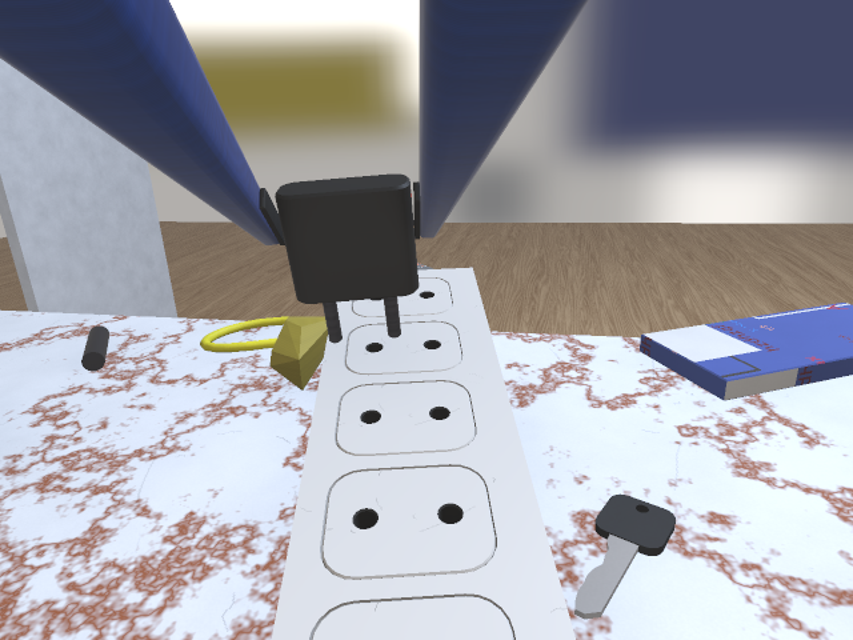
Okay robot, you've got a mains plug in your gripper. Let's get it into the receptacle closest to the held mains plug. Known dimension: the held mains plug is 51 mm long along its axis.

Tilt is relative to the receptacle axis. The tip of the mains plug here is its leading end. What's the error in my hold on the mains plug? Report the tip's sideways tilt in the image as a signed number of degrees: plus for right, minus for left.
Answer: 2°
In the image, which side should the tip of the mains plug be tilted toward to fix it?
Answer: Left
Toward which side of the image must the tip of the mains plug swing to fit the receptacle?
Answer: Left
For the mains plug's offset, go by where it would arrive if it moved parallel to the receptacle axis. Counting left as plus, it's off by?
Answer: 12 mm
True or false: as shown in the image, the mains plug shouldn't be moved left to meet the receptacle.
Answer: True
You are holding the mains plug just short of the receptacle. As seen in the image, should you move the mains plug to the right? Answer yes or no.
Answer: Yes
